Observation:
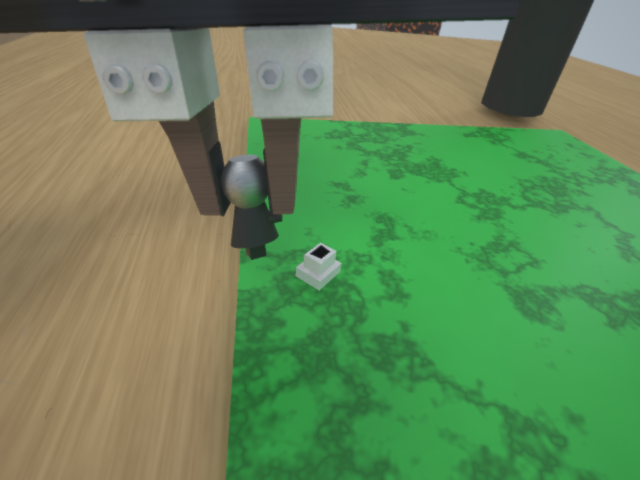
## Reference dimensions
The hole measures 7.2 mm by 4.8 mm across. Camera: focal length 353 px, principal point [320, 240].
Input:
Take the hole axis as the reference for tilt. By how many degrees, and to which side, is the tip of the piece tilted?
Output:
6° to the right

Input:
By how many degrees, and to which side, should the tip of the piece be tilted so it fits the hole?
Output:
6° to the left

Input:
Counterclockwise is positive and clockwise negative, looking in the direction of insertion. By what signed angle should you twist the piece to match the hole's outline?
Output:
+29°

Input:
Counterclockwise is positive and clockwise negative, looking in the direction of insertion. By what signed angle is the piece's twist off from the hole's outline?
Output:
-29°

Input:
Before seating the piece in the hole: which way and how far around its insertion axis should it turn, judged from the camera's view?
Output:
counterclockwise 29°

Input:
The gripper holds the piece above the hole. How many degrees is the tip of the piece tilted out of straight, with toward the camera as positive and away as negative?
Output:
+6°

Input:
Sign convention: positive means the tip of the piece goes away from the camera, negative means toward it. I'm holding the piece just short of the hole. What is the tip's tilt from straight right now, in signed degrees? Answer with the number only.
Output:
-6

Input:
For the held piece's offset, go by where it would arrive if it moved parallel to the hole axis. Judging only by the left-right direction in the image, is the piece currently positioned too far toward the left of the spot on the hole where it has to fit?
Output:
Yes

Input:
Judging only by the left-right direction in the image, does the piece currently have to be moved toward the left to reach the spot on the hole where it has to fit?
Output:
No

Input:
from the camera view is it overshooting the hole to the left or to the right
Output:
to the left

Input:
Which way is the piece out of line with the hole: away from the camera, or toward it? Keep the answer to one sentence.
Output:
It is out of line toward the camera.
